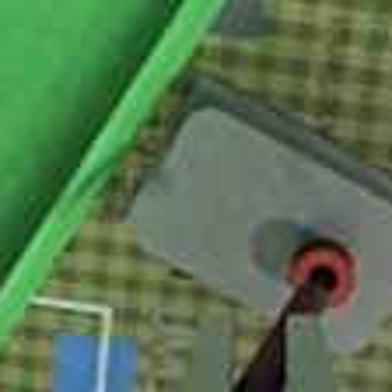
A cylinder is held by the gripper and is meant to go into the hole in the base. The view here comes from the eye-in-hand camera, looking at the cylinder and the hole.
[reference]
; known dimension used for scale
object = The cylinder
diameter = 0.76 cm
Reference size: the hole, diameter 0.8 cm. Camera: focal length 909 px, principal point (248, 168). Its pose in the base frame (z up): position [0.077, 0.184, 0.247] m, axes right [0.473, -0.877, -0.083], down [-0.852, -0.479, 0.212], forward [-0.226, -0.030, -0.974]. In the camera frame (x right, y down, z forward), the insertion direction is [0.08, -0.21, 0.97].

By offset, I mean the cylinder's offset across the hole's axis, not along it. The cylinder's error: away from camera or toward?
Toward the camera.
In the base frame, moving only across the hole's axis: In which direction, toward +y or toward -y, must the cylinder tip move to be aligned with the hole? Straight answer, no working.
-y
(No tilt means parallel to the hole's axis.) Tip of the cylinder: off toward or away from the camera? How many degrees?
Away, 2°
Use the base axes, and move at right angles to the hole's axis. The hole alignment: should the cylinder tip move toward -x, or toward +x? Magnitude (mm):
-x, 2.7 mm
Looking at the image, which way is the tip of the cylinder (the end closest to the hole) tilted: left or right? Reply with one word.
right
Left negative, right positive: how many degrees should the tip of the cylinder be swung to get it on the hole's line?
-9°
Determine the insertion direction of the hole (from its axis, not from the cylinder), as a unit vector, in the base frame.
[0.00, 0.00, -1.00]
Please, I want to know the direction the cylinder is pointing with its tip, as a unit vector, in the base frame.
[0.05, -0.16, -0.99]
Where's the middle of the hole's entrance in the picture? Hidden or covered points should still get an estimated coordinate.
(322, 279)
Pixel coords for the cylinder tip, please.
(311, 296)
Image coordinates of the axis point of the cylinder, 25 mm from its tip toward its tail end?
(288, 336)
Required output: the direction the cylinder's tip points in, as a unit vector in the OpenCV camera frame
[0.24, -0.18, 0.95]
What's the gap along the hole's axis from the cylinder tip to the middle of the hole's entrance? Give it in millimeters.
Hard to tell from this far: about 9 to 32 mm. A closer look would settle it.
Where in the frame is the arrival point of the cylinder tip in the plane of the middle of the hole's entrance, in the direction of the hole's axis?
(313, 262)
